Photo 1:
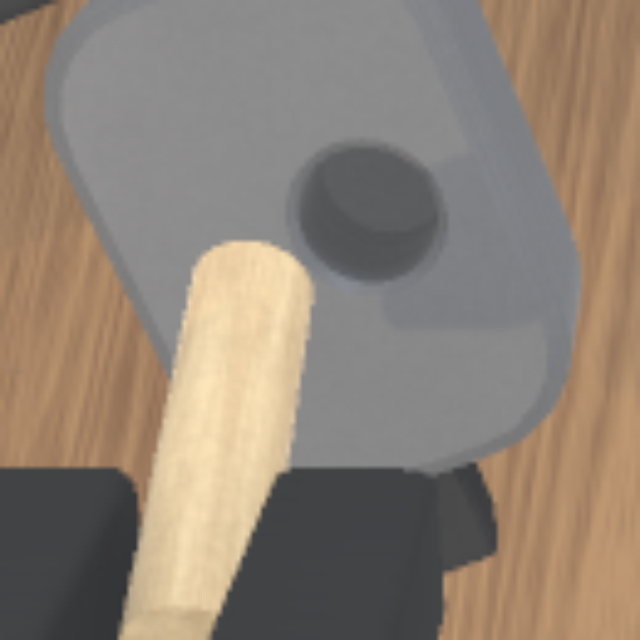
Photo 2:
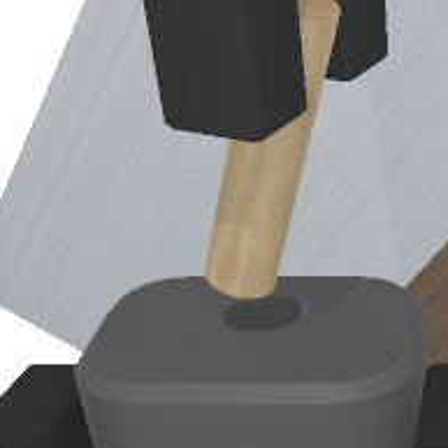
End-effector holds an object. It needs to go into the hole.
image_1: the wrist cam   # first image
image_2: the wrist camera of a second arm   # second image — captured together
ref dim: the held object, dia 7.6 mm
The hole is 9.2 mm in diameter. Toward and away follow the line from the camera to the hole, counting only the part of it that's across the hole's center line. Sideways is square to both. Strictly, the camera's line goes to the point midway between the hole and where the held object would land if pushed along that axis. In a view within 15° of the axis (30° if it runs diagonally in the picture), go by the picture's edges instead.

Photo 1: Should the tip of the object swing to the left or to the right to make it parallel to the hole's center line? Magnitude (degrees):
right, 10°
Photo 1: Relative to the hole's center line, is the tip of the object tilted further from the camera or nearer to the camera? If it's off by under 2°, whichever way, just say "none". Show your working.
If it were straight, the object would be seen about 22° from end-on
It's seen about 40° from end-on
Its back end leans 40 - 22 = 18° further from the camera, so its tip points nearer to the camera
Final answer: nearer
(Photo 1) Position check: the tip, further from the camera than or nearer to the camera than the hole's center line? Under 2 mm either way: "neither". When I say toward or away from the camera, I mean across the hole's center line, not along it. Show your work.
Photo 1: tip at [252, 288], hole at [366, 218]
Photo 2: tip at [240, 276], hole at [262, 308]
Let g be the gap along the axis, d the offset away from photo 1's camera, and s the offset to the right in photo 1
s ≈ -4.6 mm
In photo 1 it looks 7.0 mm out along the axis: 0.33 g + 0.94 d + 0.04 s = 7.0
In photo 2 it looks 3.6 mm out along the axis: 0.88 g - 0.42 d + 0.21 s = 3.6
Solving: g = 7.6 mm, d = 5.0 mm
Final answer: further
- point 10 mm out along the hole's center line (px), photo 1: [345, 267]
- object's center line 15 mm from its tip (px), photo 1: [224, 449]
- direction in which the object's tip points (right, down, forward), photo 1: [-0.02, -0.74, 0.68]
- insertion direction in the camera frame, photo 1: [0.01, -0.46, 0.89]
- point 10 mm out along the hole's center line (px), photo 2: [250, 229]
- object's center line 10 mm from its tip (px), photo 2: [256, 198]
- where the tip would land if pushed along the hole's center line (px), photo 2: [250, 337]
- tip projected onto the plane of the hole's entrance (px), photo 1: [272, 251]
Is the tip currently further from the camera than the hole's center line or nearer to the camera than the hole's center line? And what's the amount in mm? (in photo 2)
nearer, 6.5 mm
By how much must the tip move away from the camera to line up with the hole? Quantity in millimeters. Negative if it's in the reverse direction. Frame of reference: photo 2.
+6.5
